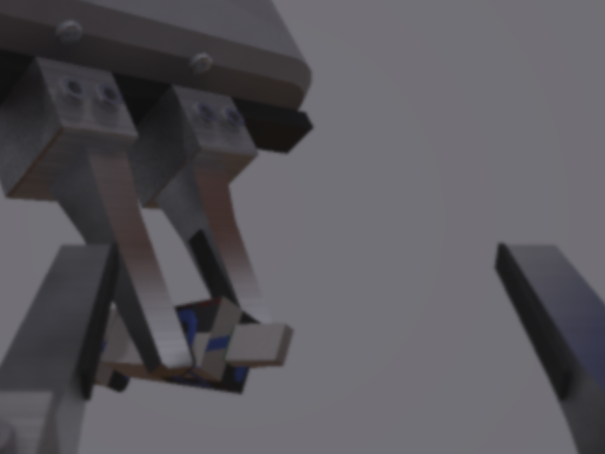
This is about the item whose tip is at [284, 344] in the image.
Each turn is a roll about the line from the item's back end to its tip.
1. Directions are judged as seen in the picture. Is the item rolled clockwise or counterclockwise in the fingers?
Clockwise
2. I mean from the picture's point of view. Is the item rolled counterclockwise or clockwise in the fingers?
Clockwise
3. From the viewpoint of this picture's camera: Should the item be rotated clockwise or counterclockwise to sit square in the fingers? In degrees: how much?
Counterclockwise, 28°
